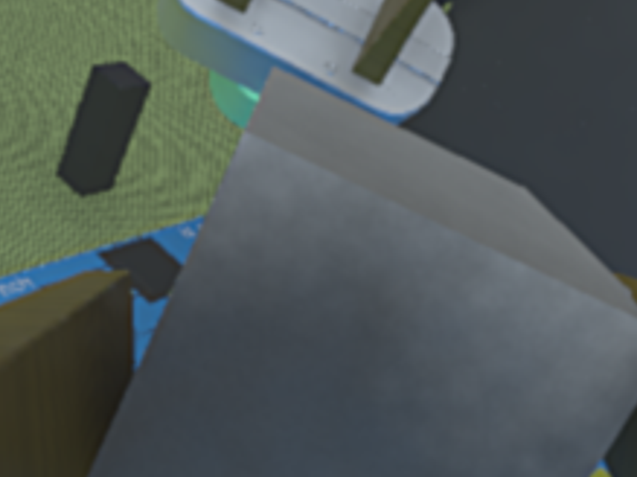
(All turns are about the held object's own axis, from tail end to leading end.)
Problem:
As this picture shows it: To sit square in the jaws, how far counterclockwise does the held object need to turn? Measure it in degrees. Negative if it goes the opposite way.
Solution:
25
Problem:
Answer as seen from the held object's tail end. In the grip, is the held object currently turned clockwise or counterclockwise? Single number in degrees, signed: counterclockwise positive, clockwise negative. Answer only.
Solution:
-25
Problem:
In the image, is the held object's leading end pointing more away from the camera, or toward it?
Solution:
Away
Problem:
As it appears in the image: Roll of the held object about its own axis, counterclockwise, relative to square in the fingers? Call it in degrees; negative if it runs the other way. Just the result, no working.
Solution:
-25
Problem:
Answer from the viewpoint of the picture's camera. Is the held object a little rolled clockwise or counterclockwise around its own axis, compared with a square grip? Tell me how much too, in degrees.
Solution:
Clockwise, 25°
